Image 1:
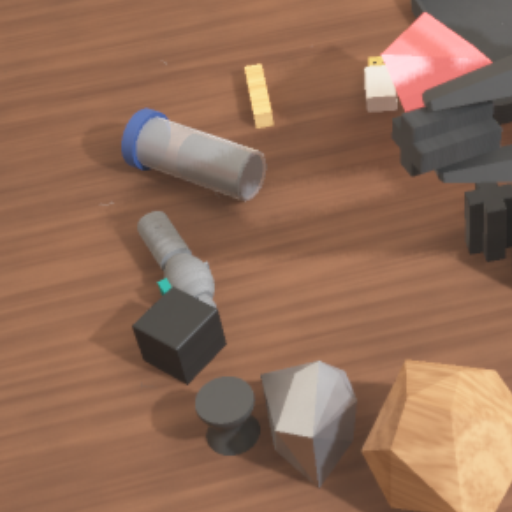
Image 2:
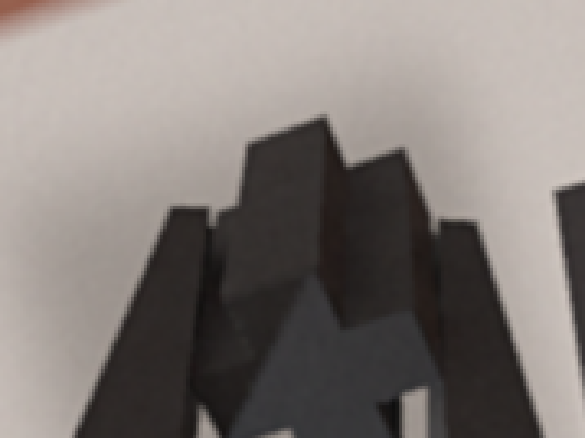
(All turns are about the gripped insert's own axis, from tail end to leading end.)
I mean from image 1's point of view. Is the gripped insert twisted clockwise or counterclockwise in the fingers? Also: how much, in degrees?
24.2° clockwise
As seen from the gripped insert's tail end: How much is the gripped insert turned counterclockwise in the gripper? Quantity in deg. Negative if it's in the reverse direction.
24.2
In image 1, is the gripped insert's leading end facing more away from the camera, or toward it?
toward
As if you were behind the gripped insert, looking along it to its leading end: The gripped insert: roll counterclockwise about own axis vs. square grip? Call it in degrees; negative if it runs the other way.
24.2
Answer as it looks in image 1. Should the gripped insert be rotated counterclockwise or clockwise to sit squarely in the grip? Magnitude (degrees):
24.2° counterclockwise
